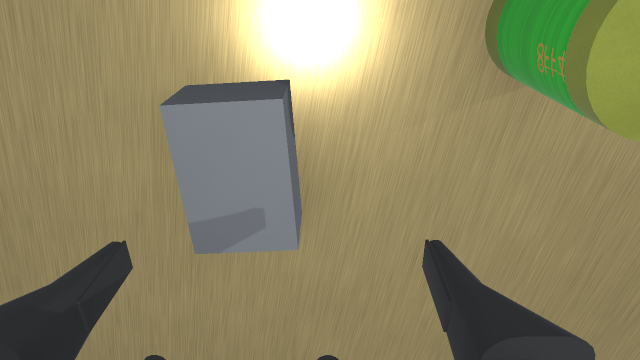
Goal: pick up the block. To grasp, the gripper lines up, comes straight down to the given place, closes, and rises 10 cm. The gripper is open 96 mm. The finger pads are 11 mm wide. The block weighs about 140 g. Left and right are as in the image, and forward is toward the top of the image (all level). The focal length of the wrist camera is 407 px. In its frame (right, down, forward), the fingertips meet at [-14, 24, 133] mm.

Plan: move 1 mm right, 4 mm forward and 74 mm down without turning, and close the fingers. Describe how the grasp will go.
A finger hits the block on the way in.

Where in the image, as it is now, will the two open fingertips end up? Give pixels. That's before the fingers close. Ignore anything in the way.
[196, 155] and [394, 154]
